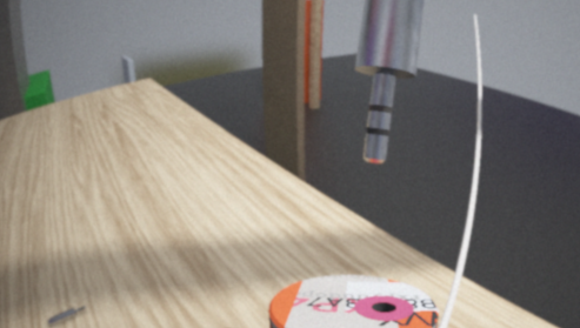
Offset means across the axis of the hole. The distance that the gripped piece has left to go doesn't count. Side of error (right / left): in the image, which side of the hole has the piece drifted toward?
Left
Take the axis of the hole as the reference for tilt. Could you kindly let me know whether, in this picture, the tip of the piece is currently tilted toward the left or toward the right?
The tip is tilted toward the left.
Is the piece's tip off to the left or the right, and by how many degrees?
The left, 5°
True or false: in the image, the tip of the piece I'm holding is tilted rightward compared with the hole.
False
